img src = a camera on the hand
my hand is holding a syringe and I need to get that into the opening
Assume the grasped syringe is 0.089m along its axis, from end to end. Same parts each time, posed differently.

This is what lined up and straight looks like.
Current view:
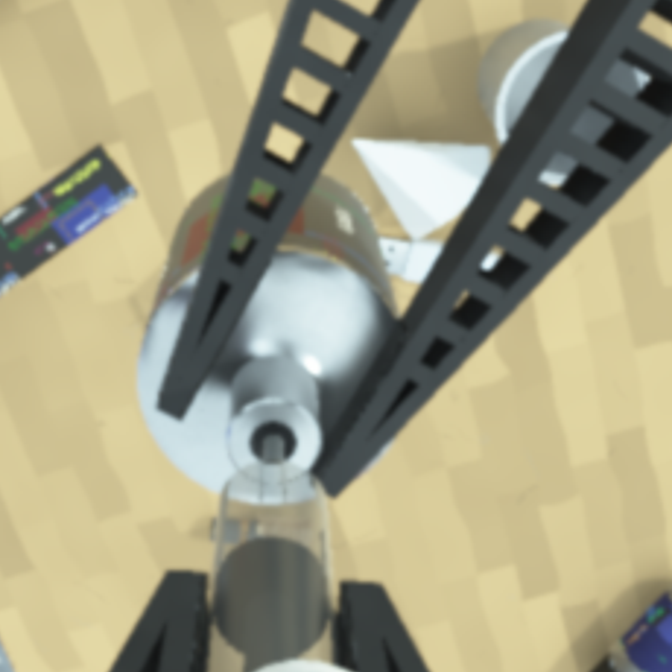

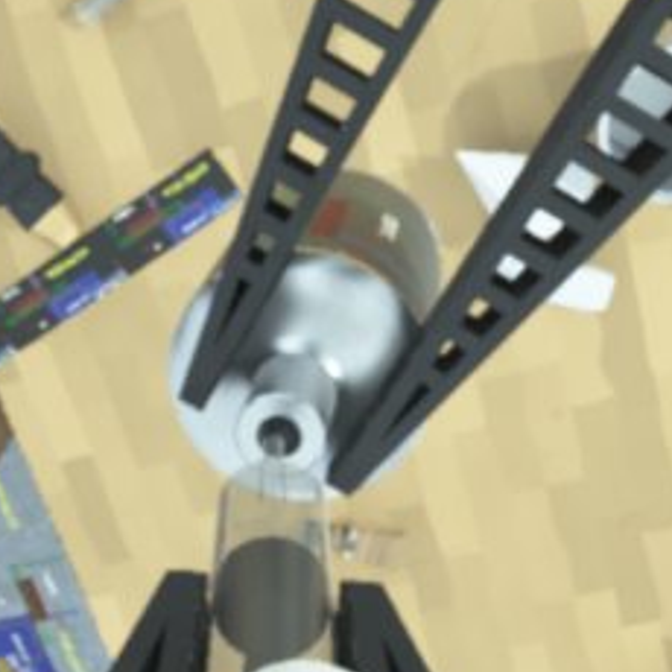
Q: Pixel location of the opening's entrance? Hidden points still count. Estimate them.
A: (279,436)
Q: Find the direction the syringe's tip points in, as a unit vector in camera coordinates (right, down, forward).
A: [0.05, -0.40, 0.92]
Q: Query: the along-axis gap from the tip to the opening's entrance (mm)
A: 6.3

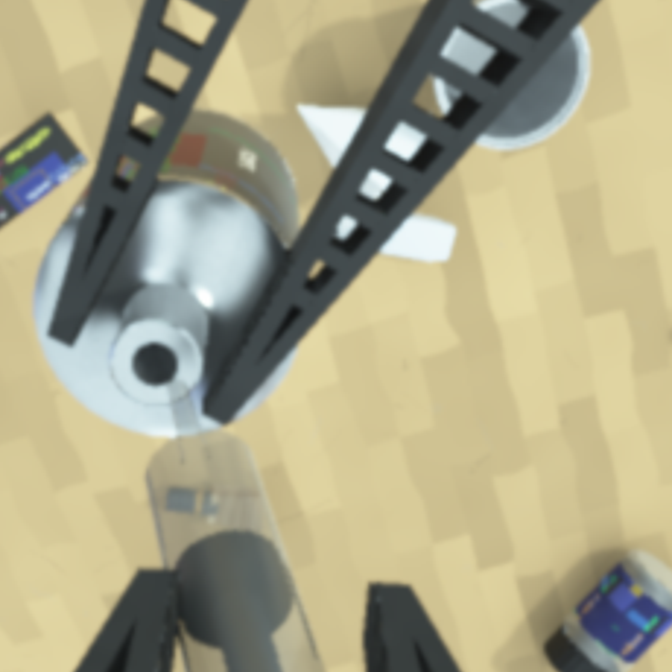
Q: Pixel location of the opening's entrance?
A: (155,364)
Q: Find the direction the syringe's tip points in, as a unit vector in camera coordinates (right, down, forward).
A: [-0.18, -0.57, 0.80]
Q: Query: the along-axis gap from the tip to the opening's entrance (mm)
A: 8.5

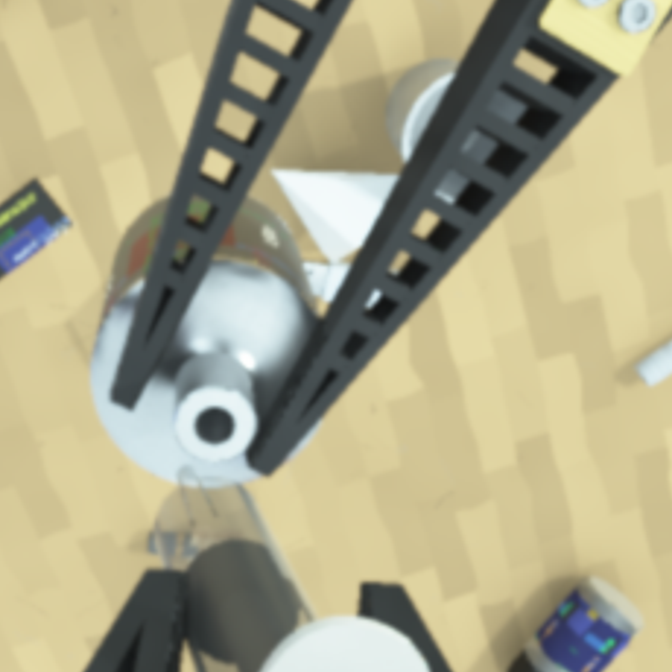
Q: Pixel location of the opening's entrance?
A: (214,425)
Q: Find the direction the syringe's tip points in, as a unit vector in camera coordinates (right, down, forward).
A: [-0.17, -0.29, 0.94]
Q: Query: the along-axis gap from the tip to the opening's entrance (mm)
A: 25.5

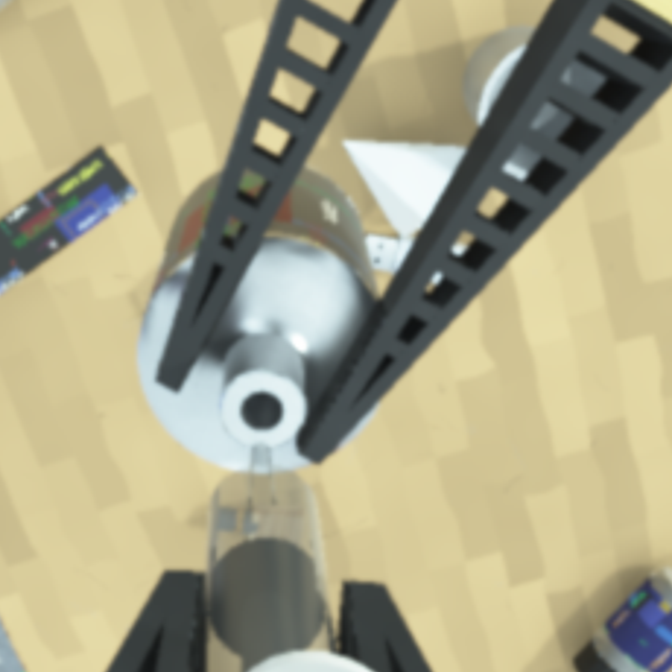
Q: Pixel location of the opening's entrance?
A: (261,411)
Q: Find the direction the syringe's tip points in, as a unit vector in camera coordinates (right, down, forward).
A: [0.02, -0.37, 0.93]
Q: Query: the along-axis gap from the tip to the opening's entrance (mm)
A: 17.5

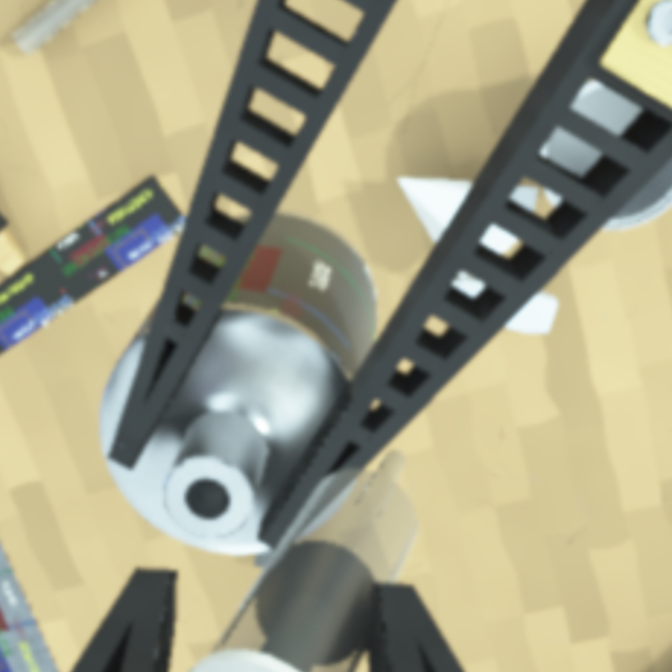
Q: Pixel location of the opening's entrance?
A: (207,499)
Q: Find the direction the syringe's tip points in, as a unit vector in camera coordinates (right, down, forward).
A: [0.35, -0.36, 0.87]
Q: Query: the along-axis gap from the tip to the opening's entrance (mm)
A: 0.6

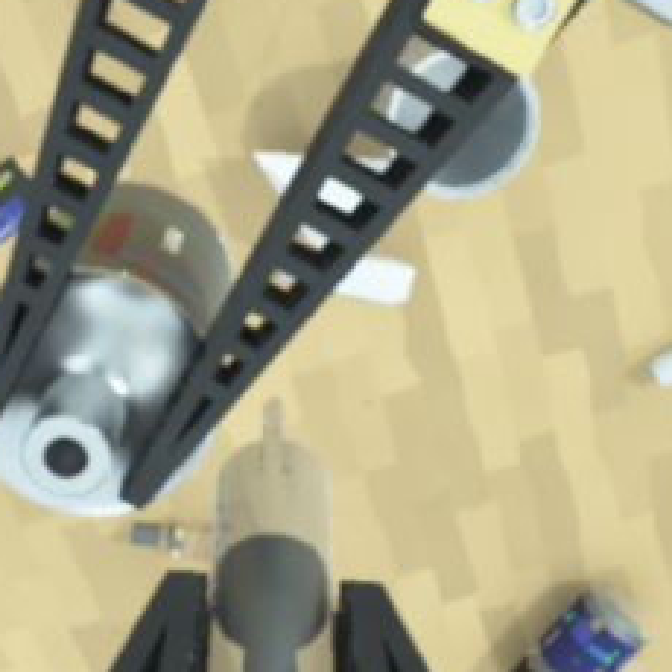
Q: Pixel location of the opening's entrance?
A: (65,458)
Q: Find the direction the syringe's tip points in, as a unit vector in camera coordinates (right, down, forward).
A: [0.05, -0.52, 0.86]
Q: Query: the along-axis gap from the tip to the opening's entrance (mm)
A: 5.2

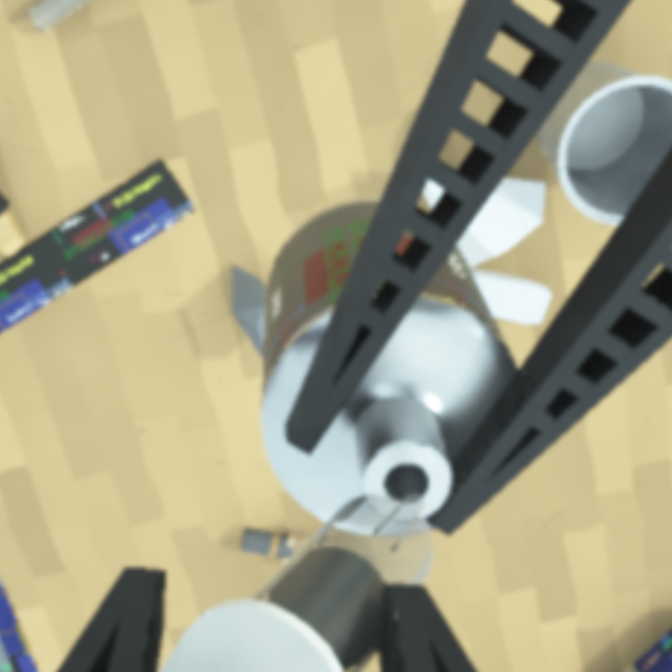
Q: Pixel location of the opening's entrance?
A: (406,483)
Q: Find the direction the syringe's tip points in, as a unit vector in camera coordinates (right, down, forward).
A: [0.39, -0.22, 0.90]
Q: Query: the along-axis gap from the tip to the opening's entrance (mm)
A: 9.9
